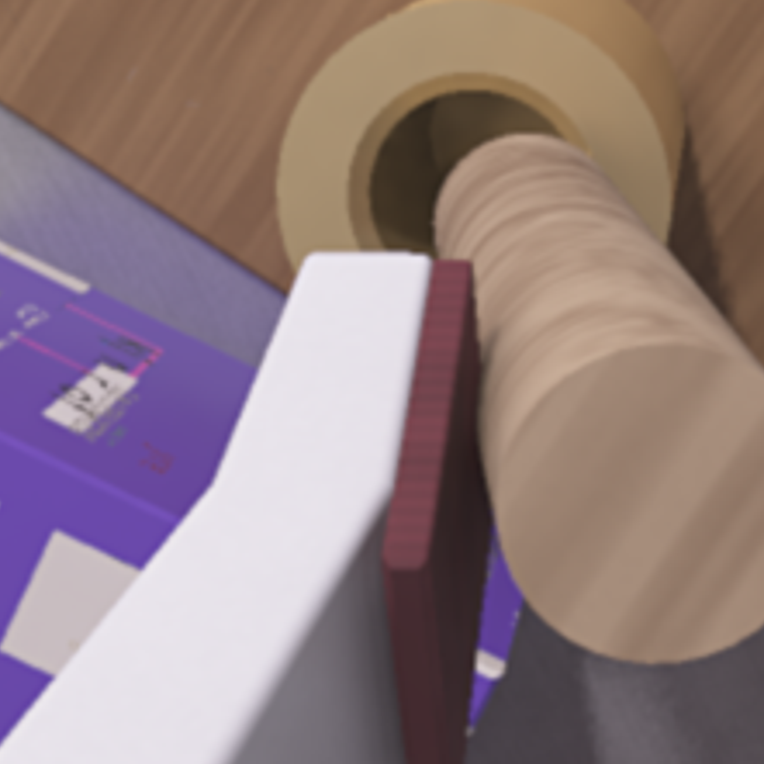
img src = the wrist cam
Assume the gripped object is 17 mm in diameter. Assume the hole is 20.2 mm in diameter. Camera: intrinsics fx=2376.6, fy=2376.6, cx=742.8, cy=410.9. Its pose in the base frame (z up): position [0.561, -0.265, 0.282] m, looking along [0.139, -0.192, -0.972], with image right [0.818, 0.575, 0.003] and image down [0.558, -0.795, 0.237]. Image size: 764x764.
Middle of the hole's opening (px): [474, 199]
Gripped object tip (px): [528, 227]
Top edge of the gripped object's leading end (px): [526, 134]
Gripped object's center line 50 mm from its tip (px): [578, 331]
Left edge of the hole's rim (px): [366, 199]
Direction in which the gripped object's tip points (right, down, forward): [-0.16, -0.22, 0.96]
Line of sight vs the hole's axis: 10.6°
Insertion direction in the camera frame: [0.00, -0.24, 0.97]
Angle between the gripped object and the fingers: 27.9°
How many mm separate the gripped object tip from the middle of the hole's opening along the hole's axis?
Hard to tell when looking along the axis: about 0 to 24 mm. A side view would settle it.
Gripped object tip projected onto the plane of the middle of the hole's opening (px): [534, 217]
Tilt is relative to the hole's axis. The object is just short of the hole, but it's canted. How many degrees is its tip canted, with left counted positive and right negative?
+8.9°
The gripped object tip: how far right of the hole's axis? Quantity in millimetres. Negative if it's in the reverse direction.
+5.6
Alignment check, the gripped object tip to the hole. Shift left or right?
Left
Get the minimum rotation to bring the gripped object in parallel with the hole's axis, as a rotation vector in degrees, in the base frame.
[6, -7, 0]
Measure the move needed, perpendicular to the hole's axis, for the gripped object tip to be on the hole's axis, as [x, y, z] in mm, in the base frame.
[-5.5, -1.8, 0.0]
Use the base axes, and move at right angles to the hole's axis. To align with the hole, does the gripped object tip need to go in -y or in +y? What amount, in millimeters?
-y, 1.8 mm
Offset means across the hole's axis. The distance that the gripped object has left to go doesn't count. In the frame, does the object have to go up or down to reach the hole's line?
It has to go up in the frame.
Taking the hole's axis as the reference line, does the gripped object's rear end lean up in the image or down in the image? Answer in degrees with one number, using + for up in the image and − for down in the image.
+0.7
